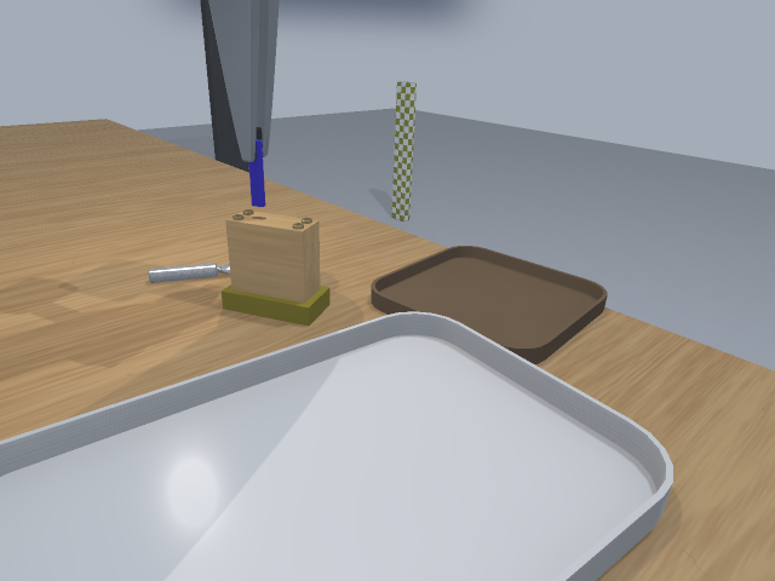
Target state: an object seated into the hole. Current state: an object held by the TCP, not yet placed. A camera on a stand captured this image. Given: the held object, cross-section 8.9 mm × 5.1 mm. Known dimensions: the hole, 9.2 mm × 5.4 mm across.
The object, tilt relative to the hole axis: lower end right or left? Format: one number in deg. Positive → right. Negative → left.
0

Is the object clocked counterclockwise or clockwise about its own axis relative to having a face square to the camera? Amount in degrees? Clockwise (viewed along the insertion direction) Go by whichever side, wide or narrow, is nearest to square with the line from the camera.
Hard to tell from this view: probably between 55° clockwise and 17° clockwise. A closer look or another angle would help.

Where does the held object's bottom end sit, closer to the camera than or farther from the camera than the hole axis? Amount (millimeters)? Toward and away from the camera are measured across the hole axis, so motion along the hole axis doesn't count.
Unclear from this view: somewhere between 4.0 mm closer and 7.0 mm farther. A closer look or another angle would help.

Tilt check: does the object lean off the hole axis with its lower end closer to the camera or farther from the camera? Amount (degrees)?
0°

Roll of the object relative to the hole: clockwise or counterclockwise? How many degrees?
Hard to tell from this view: probably between 31° clockwise and 7° counterclockwise. A closer look or another angle would help.
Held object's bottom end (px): (258, 205)
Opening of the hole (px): (259, 217)
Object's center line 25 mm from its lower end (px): (256, 164)
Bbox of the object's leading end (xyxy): [251, 203, 265, 207]
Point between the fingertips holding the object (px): (255, 158)
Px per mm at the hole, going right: 1.7
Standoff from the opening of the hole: 7.8 mm
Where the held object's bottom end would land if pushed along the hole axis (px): (259, 217)
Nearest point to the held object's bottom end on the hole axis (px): (258, 205)
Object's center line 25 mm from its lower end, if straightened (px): (256, 164)
